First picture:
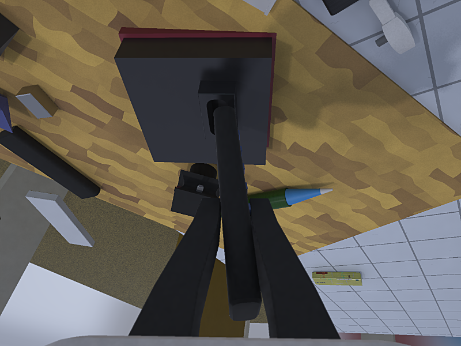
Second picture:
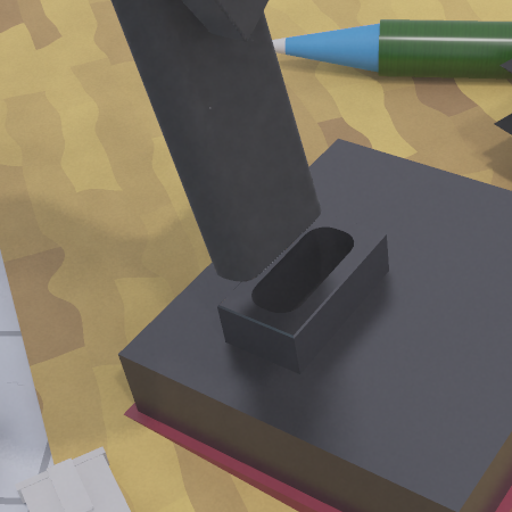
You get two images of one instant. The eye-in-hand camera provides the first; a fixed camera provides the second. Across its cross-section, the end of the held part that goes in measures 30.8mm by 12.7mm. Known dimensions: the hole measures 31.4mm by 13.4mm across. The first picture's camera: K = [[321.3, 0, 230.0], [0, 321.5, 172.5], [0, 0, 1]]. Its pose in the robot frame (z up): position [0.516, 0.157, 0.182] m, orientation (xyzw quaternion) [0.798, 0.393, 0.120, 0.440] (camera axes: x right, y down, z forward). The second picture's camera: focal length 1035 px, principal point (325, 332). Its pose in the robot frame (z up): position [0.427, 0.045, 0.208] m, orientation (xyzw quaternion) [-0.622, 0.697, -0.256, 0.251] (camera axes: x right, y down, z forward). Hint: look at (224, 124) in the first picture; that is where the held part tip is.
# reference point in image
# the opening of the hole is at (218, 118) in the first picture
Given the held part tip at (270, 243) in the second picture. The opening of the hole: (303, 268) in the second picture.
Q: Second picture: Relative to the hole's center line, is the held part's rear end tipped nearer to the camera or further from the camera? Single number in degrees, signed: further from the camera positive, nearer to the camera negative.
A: 6

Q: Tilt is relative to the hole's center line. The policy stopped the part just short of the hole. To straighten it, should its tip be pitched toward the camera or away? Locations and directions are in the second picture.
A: Its tip should be pitched away from the camera.

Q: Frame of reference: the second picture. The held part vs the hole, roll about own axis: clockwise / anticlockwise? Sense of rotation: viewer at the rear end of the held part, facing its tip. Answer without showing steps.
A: Clockwise

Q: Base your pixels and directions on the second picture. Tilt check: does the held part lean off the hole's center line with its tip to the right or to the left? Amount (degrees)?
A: 7° right

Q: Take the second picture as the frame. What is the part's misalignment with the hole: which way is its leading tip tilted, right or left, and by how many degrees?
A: Right, 7 degrees

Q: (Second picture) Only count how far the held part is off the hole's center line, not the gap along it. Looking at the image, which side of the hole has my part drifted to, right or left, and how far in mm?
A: Left, 7 mm

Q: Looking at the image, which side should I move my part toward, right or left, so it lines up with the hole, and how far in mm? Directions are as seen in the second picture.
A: Right, 7 mm
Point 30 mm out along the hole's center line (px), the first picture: (213, 155)
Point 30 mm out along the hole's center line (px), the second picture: (288, 165)
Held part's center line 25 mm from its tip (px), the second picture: (239, 150)
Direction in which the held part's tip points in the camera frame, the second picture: [0.23, 0.74, 0.63]
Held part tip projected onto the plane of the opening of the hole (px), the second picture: (276, 273)
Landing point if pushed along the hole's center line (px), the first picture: (225, 113)

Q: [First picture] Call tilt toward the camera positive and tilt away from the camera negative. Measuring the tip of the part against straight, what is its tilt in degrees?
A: -2°

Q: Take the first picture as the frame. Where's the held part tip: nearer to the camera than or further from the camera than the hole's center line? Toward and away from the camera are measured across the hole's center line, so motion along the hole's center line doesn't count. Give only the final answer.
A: Nearer

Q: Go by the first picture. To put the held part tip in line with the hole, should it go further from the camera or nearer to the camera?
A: Further
